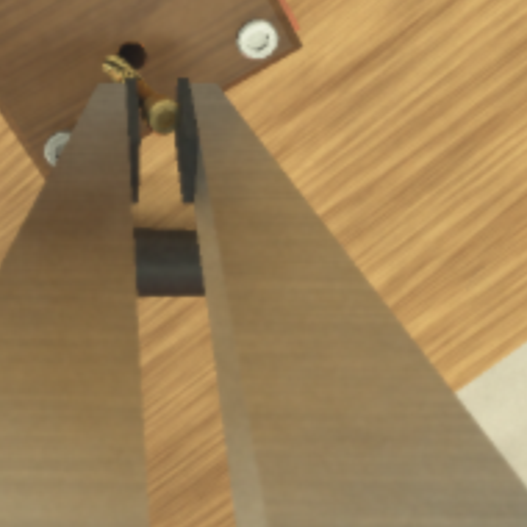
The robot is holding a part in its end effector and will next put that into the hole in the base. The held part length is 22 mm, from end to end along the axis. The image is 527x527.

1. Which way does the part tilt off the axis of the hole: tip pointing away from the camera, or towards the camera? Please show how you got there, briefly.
Tip at (112, 64)
20 mm back along its center line: (159, 113)
If it were straight, that would be at (127, 110)
The difference has a component of 14.0 px away from the camera
At about 7.6 px/mm, that's 14.0 / 7.6 = 1.8 mm
Its back end leans asin(1.8 / 20) = 5° that way, so its tip points towards the camera
=> towards

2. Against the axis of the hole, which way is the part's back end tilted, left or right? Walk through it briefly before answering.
Tip at (112, 64)
20 mm back along its center line: (159, 113)
If it were straight, that would be at (127, 110)
The difference has a component of 30.0 px right
At about 8.13 px/mm, that's 30.0 / 8.13 = 3.7 mm
Its back end leans asin(3.7 / 20) = 11° that way, so its tip points left
=> right

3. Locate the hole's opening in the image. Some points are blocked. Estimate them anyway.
(132, 57)

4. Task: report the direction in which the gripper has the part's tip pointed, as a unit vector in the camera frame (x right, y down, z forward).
[-0.26, -0.36, 0.90]

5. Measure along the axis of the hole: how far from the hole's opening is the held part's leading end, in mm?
2.2 mm

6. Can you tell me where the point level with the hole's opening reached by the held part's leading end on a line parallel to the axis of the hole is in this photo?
(111, 59)

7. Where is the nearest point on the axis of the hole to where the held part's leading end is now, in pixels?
(133, 62)

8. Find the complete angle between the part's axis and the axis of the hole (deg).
12
